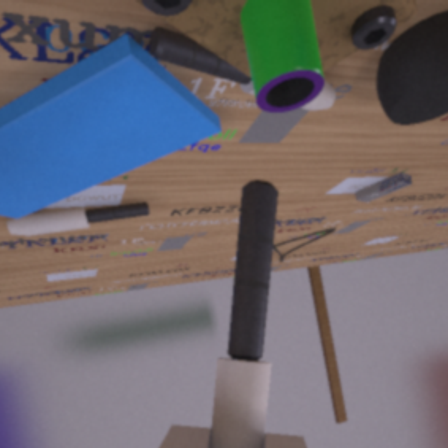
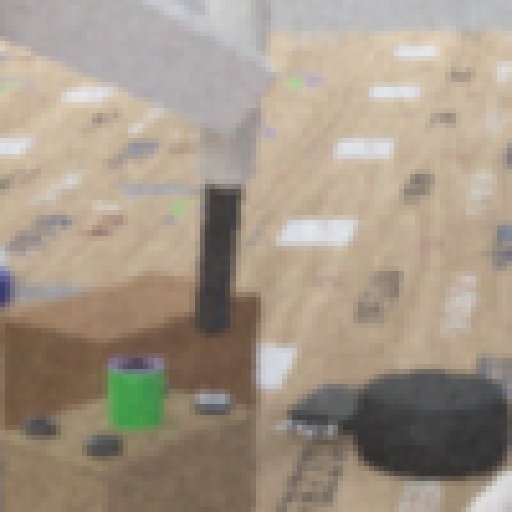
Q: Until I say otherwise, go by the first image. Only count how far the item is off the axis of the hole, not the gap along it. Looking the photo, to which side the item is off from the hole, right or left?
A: Left

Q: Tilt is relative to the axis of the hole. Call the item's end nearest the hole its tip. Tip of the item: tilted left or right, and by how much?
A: Right by 17°

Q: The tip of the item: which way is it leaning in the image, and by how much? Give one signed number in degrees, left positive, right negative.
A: -17°

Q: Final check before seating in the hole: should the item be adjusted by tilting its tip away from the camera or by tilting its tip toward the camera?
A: It should be adjusted by tilting its tip 3° toward the camera.

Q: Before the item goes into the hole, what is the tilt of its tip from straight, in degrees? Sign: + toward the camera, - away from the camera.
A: -3°

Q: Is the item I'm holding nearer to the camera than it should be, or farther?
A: It's farther than it should be.

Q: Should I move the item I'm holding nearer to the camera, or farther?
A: I should move it nearer.
